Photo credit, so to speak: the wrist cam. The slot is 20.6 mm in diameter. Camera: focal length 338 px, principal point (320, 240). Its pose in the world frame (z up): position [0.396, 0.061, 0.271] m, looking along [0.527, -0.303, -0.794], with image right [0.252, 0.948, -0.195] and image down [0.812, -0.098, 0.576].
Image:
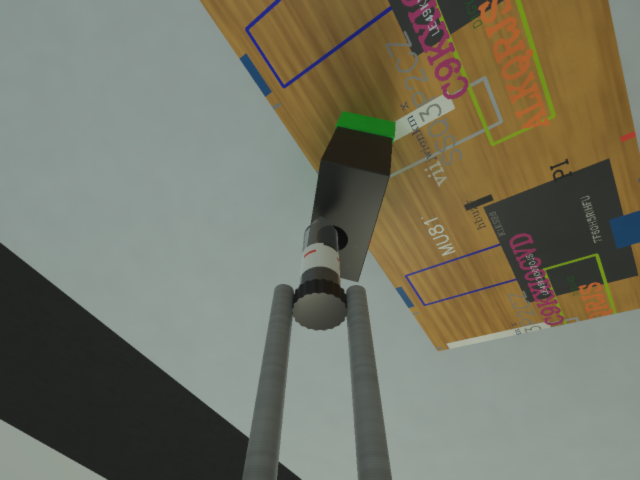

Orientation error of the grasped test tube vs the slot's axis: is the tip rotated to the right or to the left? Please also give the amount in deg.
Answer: left, 10 degrees
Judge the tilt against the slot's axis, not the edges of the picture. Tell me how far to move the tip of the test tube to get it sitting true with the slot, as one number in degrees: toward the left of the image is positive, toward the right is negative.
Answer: -10°
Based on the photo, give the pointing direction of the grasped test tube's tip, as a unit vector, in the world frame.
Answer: [-0.05, -0.18, -0.98]
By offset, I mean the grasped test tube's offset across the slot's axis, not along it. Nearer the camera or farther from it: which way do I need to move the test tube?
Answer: Farther from it.
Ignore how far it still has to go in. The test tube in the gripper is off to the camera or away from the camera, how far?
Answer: To the camera, 13.7 mm.
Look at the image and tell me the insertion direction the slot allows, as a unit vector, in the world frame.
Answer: [0.00, 0.00, -1.00]
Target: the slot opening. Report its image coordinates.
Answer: (332, 238)
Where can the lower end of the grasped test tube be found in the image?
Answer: (320, 219)
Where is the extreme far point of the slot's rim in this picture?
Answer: (328, 250)
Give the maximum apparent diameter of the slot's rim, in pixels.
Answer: 32 px
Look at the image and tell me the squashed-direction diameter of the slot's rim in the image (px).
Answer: 25 px
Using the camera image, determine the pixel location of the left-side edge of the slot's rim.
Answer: (317, 233)
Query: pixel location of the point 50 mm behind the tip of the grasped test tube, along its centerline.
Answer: (320, 274)
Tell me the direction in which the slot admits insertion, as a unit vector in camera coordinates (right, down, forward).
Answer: [0.19, -0.58, 0.79]
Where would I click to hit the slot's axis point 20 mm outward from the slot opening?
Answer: (326, 257)
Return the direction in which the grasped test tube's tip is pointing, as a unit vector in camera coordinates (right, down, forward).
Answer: [0.01, -0.59, 0.81]
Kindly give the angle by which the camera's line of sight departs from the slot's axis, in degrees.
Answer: 37 degrees
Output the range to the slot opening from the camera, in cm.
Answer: 21.9 cm
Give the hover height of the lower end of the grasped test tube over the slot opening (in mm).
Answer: 3.6 mm
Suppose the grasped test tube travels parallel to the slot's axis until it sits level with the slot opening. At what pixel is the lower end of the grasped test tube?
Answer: (322, 216)
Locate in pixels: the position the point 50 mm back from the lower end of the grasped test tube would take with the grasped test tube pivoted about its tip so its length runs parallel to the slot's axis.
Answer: (301, 273)
